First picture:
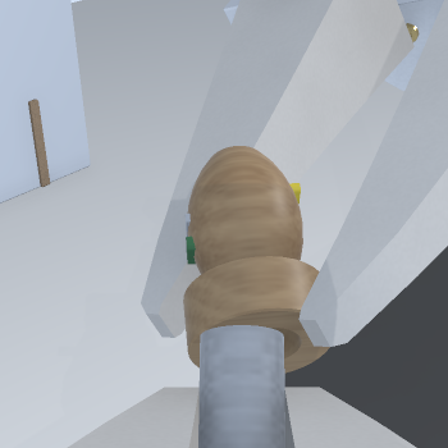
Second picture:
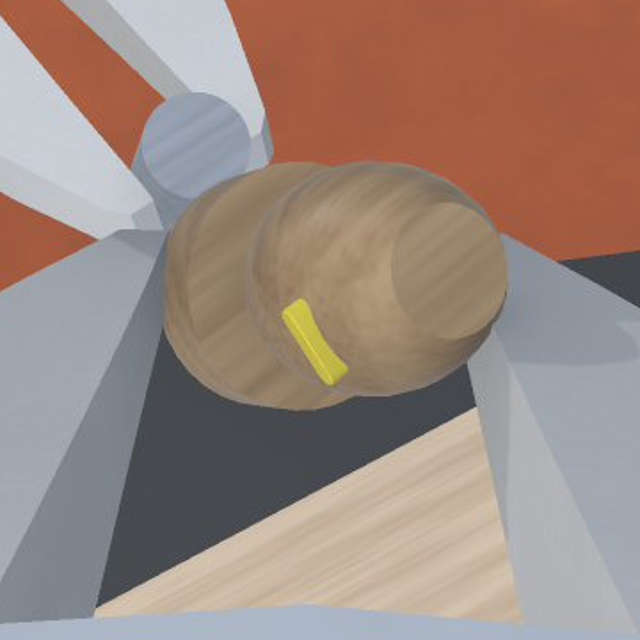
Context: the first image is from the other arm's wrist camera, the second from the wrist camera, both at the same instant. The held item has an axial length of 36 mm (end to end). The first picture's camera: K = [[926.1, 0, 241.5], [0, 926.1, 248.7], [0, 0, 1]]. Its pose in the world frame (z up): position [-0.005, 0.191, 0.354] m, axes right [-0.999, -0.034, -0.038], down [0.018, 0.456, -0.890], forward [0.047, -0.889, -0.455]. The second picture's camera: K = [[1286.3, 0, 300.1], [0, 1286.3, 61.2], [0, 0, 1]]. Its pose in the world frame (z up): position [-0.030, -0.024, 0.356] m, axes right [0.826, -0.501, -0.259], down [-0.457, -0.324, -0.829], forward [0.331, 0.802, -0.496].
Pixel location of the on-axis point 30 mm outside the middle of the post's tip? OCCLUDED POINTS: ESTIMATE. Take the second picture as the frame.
x=243, y=52

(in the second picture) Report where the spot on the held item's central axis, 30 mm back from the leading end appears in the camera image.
x=413, y=273

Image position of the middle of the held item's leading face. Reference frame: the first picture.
x=261, y=346

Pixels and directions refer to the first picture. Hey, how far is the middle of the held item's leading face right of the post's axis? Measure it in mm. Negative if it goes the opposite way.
2.8

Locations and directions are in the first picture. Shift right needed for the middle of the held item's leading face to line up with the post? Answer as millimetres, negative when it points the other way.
-2.8

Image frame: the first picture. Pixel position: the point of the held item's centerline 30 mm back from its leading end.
x=239, y=190

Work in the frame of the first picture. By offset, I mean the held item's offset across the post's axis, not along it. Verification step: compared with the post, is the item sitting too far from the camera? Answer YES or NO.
YES

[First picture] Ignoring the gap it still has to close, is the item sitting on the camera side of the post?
No

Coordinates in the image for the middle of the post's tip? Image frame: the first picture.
x=242, y=337

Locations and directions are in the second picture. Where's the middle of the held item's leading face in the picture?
x=266, y=286

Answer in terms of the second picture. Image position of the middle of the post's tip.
x=196, y=144

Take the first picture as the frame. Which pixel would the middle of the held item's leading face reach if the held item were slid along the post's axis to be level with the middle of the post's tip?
x=261, y=366

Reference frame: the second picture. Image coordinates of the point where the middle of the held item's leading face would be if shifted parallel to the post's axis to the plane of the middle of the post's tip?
x=260, y=291

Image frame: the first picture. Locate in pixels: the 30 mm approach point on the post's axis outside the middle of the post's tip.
x=242, y=139

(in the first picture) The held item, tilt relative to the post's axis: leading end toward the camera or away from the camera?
Toward

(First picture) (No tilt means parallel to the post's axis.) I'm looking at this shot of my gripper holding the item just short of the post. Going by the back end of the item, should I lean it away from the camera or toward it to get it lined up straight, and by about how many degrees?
Toward the camera, 12°

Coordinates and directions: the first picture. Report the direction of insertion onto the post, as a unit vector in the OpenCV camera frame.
[0.00, 0.93, -0.36]
